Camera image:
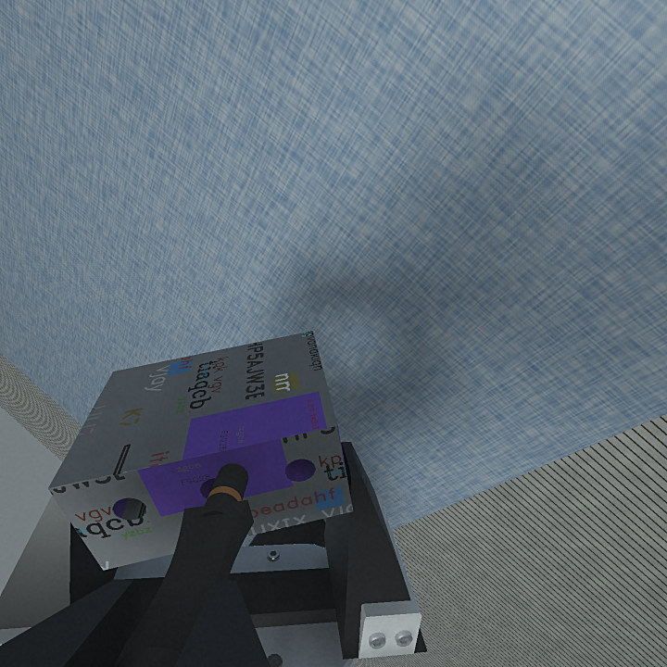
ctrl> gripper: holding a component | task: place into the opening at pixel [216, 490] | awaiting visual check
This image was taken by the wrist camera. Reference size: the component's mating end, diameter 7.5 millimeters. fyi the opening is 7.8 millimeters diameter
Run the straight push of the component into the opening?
No. Tilt the component's back end 10.7° to the right and 7.5° away from the viewer, pivoting on its tip. Move the component 4 mm to the left and 7 mm away from the viewer. Then push it straight in.

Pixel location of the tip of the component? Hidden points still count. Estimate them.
(233, 475)

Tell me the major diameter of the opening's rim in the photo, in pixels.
32 px

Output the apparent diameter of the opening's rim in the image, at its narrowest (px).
22 px

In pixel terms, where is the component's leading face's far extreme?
(232, 488)

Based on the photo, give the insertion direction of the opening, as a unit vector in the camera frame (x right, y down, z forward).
[-0.16, -0.46, 0.87]

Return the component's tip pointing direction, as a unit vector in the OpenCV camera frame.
[0.00, -0.32, 0.95]

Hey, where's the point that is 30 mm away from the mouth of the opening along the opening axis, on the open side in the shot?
(203, 609)

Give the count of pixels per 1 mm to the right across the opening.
4.0

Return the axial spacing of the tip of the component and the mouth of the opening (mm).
2 mm

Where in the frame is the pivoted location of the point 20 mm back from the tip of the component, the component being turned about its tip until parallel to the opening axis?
(229, 548)
